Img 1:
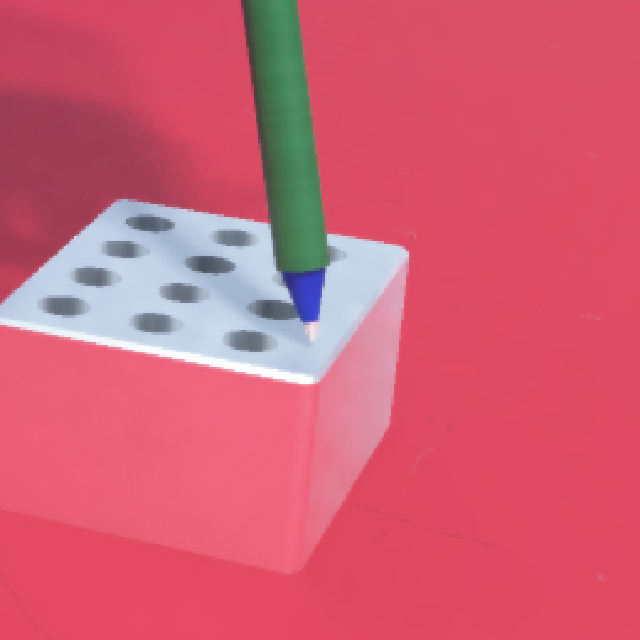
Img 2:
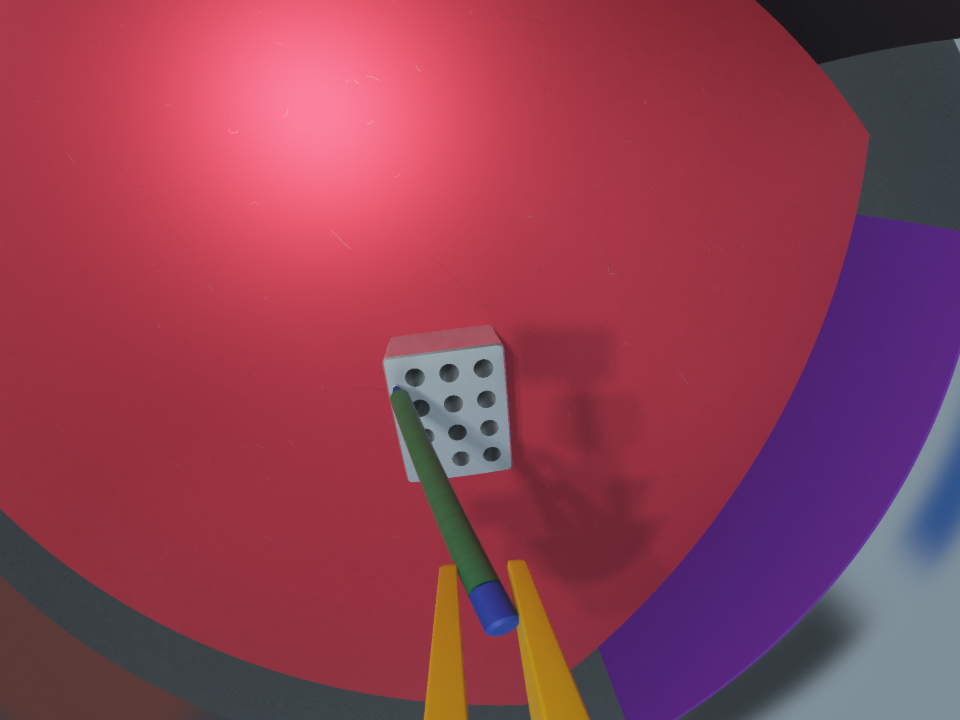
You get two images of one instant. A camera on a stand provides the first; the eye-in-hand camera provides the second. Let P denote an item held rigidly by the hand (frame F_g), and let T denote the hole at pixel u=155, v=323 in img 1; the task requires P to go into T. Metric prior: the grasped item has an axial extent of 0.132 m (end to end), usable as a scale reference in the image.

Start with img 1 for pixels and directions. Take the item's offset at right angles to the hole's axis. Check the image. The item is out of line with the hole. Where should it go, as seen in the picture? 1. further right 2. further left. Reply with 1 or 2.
2

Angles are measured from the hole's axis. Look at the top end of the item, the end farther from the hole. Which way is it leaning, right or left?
Left

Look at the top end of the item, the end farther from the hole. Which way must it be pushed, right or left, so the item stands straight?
Right

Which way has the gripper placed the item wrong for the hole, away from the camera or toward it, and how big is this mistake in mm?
Toward the camera, 5 mm.

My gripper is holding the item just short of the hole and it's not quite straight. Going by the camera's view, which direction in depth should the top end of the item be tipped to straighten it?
Toward the camera

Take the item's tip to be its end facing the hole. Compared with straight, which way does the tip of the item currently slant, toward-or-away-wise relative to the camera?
Toward the camera
